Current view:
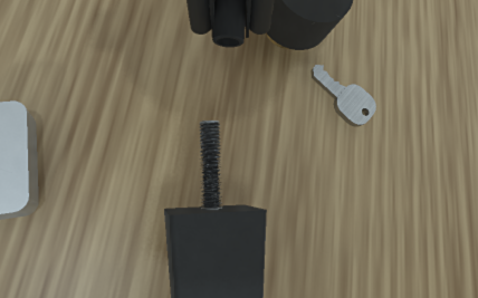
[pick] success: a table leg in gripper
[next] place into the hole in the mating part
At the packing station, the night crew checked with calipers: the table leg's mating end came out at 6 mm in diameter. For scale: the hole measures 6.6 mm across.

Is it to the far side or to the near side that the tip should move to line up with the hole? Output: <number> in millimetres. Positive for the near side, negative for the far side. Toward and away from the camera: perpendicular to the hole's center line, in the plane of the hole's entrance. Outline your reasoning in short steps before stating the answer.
Tip at x=209, y=121, hole at x=228, y=42
Gap along the axis ≈ 23.7 mm
Pushed straight in, it lands at x=214, y=40
Its miss has a component of 1.3 px to the near side
Scale that way ≈ 1.27 px/mm
Offset = 1.3 / 1.27 = 1.0 mm
Answer: -1.0
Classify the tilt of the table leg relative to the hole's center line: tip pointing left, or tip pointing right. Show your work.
Tip at x=209, y=121
30 mm back along its center line: x=212, y=234
If it were straight, that would be at x=202, y=234
The difference has a component of 9.3 px right
At about 3.82 px/mm, that's 9.3 / 3.82 = 2.4 mm
Its back end leans asin(2.4 / 30) = 5° that way, so its tip points left
Answer: Left
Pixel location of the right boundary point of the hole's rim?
x=239, y=43
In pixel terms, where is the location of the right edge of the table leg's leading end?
x=220, y=121
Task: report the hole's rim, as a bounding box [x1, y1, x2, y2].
[216, 38, 239, 46]
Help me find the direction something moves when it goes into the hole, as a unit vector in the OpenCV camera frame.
[0.05, -0.98, 0.19]
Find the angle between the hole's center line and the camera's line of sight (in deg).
69 degrees
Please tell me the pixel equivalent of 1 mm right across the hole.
3.5
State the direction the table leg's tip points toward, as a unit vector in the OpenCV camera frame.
[-0.03, -0.99, 0.16]
